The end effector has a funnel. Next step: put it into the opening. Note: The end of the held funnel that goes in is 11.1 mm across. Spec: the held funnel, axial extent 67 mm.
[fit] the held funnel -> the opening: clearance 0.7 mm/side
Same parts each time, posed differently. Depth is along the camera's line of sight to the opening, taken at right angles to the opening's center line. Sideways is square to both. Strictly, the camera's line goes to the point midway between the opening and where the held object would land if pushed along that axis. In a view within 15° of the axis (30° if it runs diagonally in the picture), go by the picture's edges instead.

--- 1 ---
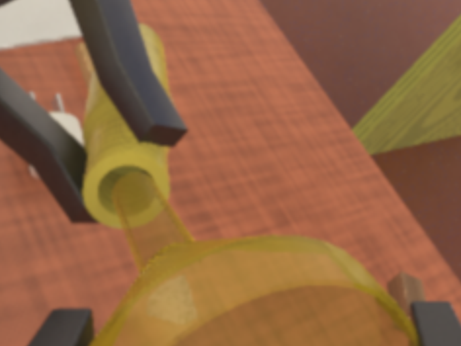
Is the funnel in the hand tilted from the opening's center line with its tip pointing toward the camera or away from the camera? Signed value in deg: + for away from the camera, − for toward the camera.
-1
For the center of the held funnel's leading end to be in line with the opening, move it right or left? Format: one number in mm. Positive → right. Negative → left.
-1.4
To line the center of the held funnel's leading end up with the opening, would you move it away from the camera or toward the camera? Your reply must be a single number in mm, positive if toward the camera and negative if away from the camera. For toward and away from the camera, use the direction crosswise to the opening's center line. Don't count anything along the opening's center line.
-3.9
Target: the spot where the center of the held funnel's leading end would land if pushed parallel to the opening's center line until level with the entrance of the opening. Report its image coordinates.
x=133, y=174
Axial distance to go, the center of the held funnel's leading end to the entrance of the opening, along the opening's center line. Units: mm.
7.9 mm

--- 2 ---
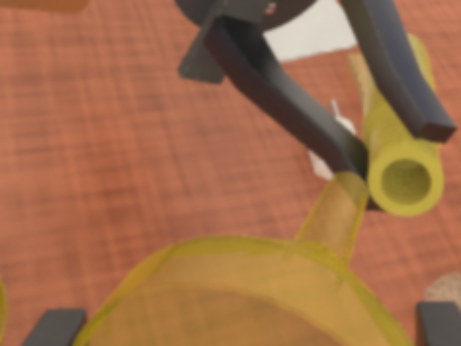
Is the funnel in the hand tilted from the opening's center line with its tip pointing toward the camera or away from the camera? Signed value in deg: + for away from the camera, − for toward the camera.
-1
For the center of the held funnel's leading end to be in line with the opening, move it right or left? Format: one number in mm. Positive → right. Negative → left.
+13.0
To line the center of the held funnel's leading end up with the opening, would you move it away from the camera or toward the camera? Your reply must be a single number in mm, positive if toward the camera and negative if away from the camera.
-8.8
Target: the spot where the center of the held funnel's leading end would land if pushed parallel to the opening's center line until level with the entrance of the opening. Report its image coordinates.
x=352, y=147
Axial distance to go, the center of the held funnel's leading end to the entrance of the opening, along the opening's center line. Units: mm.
22.6 mm

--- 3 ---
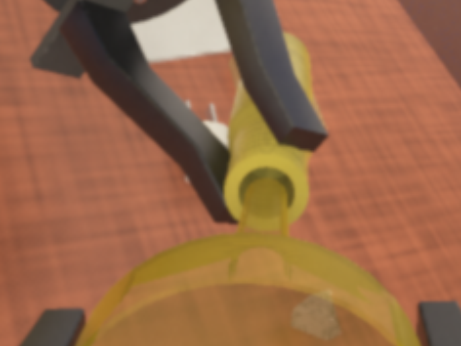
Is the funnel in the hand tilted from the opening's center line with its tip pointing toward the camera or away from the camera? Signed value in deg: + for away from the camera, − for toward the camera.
0
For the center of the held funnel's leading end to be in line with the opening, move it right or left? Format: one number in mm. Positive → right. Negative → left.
0.0
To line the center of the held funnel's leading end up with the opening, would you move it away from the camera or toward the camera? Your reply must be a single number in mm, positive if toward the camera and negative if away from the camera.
0.0
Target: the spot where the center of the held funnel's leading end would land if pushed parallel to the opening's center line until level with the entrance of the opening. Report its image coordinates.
x=266, y=193
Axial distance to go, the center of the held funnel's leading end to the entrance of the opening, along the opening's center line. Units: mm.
1.8 mm

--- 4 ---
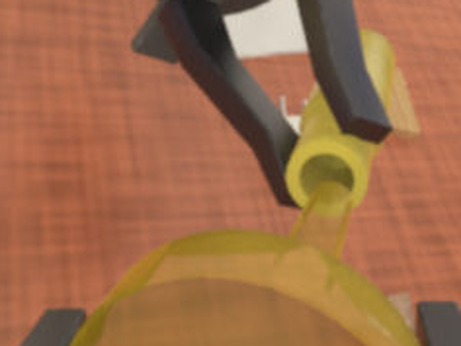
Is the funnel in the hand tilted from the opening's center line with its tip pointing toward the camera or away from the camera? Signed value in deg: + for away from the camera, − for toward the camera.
-1
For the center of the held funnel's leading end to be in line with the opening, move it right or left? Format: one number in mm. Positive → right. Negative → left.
-2.4
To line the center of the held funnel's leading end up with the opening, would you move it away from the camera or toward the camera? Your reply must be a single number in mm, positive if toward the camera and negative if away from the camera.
+1.0
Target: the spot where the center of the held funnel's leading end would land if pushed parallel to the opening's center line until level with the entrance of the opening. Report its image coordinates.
x=335, y=186
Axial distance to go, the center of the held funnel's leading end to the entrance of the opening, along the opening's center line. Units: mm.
7.1 mm

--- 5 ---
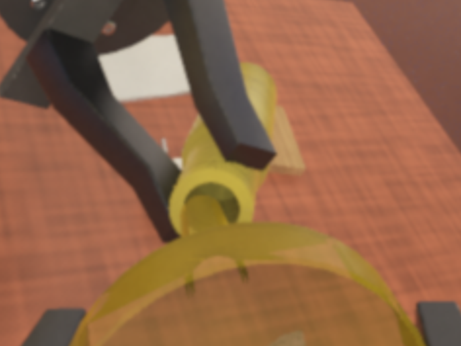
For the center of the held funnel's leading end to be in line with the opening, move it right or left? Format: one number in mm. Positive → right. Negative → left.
+1.8
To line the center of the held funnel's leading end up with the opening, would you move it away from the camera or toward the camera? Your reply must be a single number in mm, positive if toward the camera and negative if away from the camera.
+0.7
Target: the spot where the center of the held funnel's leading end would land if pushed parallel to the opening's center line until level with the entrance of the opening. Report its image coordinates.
x=202, y=210
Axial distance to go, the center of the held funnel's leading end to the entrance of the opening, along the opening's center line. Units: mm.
2.6 mm

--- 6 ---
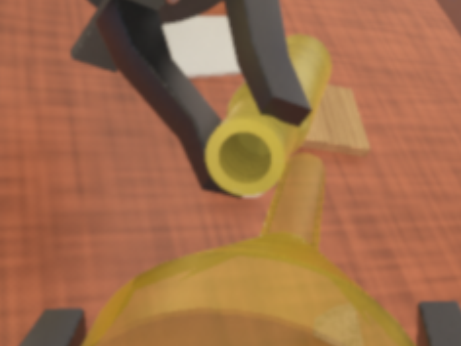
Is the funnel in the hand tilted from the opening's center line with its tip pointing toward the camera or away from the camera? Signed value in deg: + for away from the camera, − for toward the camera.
-10
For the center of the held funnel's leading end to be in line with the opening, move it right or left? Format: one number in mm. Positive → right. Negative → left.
-13.1
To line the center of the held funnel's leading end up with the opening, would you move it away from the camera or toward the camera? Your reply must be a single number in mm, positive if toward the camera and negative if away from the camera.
-7.1
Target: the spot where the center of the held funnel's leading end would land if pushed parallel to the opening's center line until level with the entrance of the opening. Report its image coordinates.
x=309, y=156
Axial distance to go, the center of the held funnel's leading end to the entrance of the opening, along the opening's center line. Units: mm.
9.6 mm

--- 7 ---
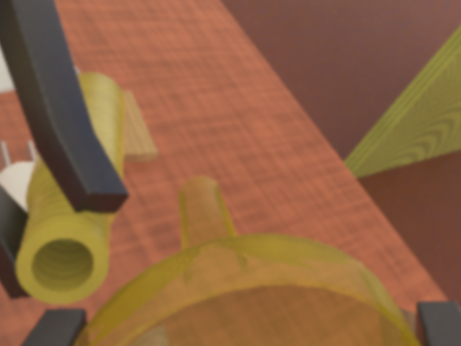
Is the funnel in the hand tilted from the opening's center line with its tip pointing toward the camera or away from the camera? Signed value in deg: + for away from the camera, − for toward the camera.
-1
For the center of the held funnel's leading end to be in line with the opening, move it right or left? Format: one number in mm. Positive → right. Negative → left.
-27.7
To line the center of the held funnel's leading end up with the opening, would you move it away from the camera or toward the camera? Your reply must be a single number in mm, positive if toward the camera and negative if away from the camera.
-14.4
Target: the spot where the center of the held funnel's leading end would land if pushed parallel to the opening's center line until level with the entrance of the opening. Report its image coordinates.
x=199, y=194
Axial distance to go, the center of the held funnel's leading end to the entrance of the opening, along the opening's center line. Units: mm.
0.3 mm

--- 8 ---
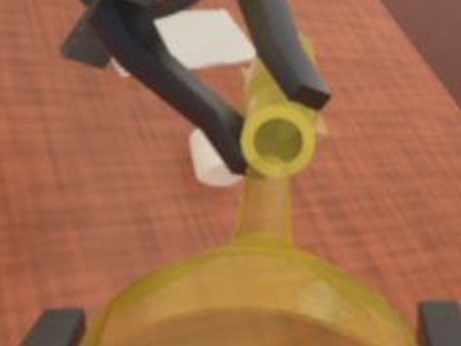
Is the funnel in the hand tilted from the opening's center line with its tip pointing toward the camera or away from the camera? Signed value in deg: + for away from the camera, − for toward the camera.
-10
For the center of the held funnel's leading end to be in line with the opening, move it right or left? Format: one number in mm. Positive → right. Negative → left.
+1.8
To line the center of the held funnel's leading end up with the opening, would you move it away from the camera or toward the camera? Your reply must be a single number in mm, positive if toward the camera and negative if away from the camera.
-1.4
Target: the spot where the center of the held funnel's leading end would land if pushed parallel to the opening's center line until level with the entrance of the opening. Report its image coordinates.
x=271, y=135
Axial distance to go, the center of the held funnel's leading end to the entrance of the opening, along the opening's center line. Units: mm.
24.9 mm
